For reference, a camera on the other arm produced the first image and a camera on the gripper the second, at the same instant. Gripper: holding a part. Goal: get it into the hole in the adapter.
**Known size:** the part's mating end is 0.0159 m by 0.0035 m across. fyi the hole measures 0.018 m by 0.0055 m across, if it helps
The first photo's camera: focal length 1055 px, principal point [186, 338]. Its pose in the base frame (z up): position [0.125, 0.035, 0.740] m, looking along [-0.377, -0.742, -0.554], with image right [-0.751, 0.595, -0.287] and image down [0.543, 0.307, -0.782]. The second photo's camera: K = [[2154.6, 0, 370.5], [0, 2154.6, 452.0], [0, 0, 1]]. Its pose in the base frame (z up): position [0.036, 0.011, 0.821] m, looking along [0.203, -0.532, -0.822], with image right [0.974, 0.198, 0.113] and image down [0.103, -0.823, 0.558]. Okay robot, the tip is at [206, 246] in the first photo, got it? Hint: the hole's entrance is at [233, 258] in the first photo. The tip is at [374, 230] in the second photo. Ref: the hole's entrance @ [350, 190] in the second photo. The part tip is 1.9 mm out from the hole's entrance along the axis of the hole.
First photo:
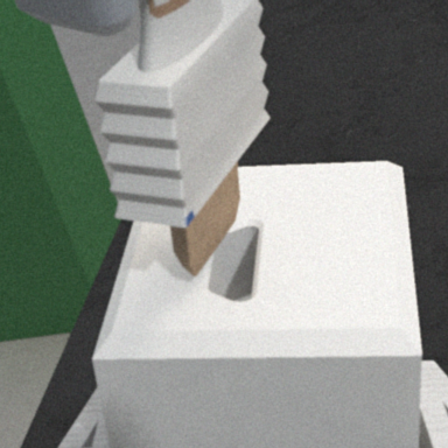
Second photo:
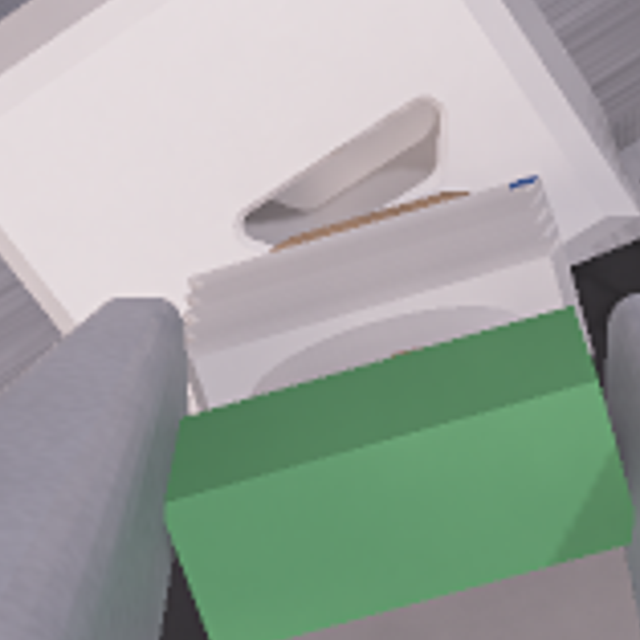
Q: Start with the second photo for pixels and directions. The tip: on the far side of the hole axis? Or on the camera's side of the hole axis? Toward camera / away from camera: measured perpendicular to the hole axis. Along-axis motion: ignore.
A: far side
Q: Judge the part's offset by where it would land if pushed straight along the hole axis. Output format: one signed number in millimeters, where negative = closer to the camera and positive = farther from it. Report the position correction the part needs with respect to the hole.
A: -2.6
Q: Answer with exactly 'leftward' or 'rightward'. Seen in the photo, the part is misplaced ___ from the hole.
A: rightward
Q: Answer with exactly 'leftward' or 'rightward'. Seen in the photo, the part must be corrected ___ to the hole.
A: leftward
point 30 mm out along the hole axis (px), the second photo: [348, 337]
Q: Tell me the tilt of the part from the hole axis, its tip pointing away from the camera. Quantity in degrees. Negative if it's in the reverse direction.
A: 1
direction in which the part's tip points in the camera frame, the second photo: [-0.03, -0.41, 0.91]
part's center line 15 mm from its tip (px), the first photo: [193, 136]
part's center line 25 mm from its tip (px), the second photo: [386, 351]
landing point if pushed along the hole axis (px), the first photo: [207, 258]
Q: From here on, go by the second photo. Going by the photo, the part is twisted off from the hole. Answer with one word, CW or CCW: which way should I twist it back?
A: CCW
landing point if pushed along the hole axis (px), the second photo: [374, 222]
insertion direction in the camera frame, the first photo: [0.10, 0.80, 0.59]
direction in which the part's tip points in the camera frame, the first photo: [0.11, 0.78, 0.61]
